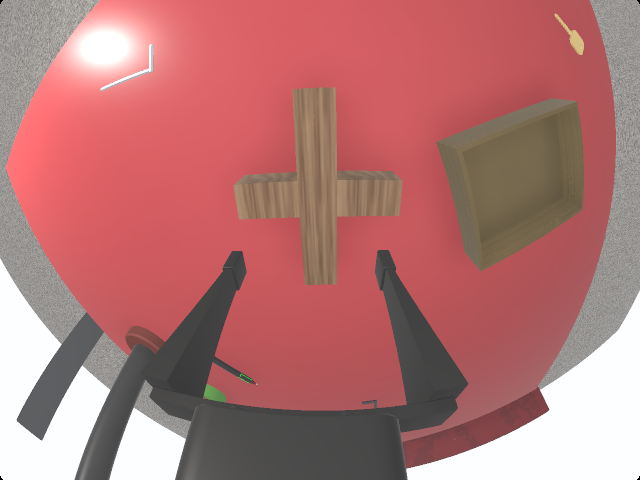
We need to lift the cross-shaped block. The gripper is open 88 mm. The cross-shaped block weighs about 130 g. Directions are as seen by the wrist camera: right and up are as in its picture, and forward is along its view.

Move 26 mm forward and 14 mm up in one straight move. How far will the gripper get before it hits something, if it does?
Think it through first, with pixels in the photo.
Path of the gripper's tip: [309, 262] to [311, 240]
Height above the table: 69 mm to 40 mm
Nothing is in the way.
Answer: All the way
